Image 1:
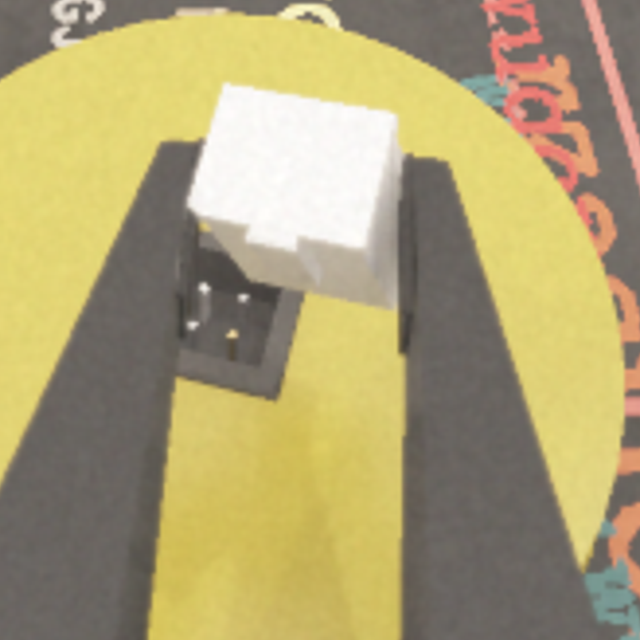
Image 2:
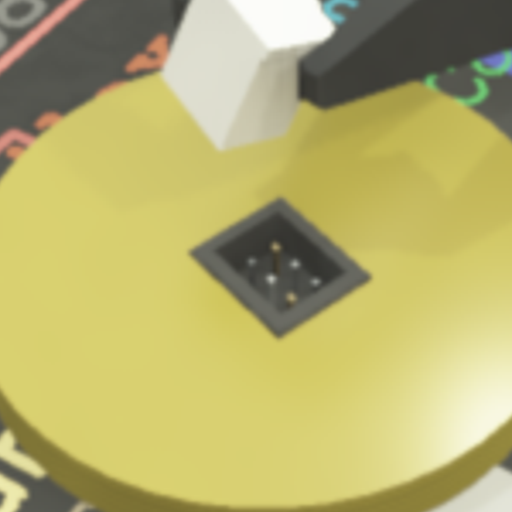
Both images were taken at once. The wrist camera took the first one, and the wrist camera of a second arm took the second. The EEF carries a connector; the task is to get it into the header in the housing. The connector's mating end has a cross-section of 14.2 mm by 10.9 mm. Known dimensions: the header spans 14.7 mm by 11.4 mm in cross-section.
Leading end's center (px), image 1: [336, 237]
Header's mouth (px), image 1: [205, 299]
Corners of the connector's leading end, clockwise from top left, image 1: [281, 168], [421, 194], [395, 312], [250, 280]
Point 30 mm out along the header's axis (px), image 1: [205, 114]
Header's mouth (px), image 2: [279, 261]
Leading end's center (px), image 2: [222, 106]
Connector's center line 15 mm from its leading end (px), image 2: [260, 21]
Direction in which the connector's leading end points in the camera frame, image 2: [-0.39, 0.67, 0.63]
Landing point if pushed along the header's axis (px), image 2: [227, 201]
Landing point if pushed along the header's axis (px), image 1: [327, 342]
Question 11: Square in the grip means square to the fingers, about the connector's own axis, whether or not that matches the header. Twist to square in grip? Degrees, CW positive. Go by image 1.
-12°
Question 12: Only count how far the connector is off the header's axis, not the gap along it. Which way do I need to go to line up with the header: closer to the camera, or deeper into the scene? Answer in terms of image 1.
Deeper into the scene.
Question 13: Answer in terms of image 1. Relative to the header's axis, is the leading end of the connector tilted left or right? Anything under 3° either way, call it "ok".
Right
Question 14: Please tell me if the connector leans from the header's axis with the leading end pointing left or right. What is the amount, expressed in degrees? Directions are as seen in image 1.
Right, 15°
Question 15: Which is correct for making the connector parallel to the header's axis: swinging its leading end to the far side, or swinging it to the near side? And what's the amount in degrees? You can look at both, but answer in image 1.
Near side, 15°
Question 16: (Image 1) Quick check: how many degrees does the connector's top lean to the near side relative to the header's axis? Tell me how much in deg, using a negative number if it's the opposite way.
15
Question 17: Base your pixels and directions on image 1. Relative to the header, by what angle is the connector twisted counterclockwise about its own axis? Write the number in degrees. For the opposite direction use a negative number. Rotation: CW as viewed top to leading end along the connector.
-4
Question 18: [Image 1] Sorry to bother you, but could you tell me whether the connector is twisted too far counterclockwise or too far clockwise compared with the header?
Clockwise
